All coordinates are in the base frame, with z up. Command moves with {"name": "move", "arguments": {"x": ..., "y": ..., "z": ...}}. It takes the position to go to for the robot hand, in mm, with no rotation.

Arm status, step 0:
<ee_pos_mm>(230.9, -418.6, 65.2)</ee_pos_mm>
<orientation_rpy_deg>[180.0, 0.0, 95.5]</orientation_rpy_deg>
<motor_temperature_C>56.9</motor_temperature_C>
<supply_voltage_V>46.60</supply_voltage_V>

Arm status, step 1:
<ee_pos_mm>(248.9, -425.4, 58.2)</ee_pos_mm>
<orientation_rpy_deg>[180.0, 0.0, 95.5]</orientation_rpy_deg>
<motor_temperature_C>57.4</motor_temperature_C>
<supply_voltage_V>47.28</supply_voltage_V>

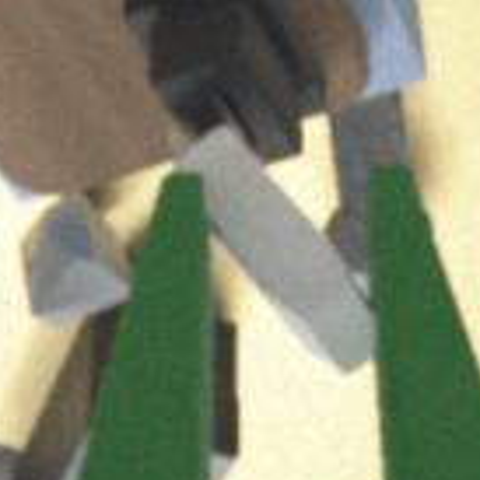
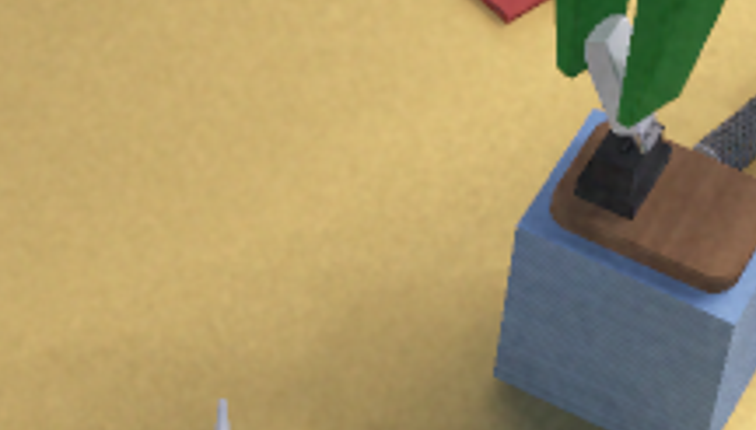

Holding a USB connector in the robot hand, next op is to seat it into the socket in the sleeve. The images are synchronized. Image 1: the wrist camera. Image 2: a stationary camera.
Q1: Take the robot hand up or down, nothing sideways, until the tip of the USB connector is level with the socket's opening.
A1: {"name": "move", "arguments": {"x": 248.9, "y": -425.4, "z": 57.2}}
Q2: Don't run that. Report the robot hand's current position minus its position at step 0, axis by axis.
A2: (18.0, -6.8, -7.0)
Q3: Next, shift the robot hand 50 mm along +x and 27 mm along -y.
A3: {"name": "move", "arguments": {"x": 298.9, "y": -452.4, "z": 58.2}}
